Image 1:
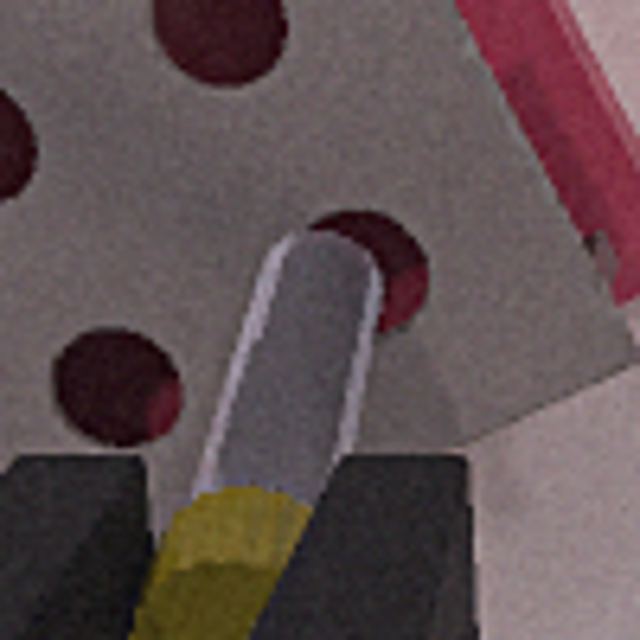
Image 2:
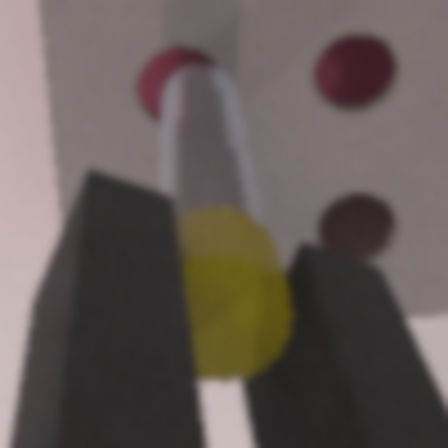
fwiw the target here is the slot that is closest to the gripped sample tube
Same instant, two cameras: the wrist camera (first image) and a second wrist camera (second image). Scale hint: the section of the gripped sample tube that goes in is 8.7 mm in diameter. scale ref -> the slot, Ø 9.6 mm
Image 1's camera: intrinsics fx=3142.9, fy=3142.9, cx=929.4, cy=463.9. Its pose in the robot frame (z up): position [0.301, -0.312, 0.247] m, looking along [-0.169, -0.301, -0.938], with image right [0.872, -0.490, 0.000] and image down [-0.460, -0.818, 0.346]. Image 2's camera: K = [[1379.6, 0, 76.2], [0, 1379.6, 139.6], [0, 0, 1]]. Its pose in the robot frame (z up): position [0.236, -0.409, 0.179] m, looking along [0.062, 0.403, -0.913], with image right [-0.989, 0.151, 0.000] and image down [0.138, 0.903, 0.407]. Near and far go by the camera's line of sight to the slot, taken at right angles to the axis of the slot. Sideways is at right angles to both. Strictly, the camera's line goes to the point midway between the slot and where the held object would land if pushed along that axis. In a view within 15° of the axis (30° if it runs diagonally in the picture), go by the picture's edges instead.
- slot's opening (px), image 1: [360, 276]
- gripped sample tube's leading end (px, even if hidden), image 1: [321, 282]
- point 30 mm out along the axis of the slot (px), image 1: [278, 415]
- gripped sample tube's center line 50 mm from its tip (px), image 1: [243, 593]
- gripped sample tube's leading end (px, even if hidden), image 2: [200, 99]
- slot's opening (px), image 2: [179, 87]
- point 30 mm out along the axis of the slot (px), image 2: [200, 204]
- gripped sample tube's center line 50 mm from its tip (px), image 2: [216, 282]
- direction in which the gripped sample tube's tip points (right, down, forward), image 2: [0.06, -0.32, 0.95]
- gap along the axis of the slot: 1.5 mm
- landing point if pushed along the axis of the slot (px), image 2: [199, 94]
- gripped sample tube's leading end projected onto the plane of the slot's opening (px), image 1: [325, 276]
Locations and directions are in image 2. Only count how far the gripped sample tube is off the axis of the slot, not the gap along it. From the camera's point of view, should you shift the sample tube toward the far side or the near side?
The near side
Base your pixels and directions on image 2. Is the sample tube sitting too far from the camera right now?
Yes
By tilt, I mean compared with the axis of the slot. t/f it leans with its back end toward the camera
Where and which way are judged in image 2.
true
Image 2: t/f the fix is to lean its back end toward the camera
false
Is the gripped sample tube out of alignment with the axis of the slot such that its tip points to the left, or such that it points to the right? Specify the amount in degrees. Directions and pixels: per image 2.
right, 2 deg
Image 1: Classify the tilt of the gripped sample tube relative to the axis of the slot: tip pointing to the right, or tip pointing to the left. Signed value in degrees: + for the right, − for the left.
-6
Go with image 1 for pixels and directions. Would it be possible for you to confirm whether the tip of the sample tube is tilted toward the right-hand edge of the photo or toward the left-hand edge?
It is tilted toward the left-hand edge.
